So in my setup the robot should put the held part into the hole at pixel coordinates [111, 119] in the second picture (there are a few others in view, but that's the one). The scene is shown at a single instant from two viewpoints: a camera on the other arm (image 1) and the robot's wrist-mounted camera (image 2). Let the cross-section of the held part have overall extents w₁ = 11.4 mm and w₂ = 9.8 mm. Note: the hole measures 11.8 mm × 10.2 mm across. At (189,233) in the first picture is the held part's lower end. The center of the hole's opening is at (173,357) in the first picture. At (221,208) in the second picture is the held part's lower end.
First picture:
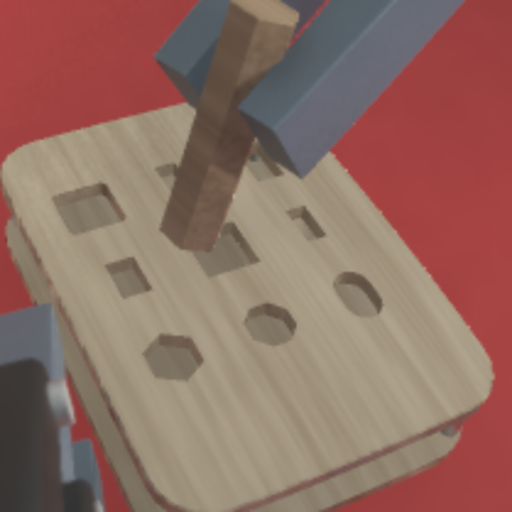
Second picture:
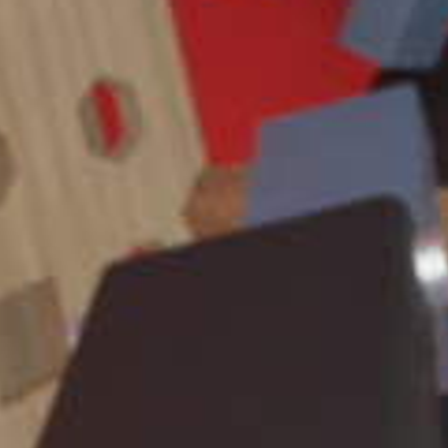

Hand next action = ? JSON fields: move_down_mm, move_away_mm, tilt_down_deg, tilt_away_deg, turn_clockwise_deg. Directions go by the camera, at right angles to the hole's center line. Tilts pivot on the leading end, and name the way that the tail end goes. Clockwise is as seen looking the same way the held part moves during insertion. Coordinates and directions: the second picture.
{"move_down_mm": -11.4, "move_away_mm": 3.7, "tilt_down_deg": -6, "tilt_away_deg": 12, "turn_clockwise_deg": 15}
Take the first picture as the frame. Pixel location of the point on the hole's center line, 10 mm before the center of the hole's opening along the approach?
(177,324)
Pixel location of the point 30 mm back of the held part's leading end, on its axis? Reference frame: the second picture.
(397,236)
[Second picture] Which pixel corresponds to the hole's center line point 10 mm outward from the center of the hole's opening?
(169,113)
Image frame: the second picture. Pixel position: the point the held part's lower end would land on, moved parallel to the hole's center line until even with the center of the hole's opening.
(95,213)
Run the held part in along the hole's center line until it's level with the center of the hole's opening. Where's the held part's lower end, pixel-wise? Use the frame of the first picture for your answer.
(179,307)
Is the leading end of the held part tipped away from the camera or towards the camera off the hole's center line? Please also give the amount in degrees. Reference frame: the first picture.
towards, 10°
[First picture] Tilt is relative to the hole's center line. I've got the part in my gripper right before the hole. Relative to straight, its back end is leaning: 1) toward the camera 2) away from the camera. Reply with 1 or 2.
2
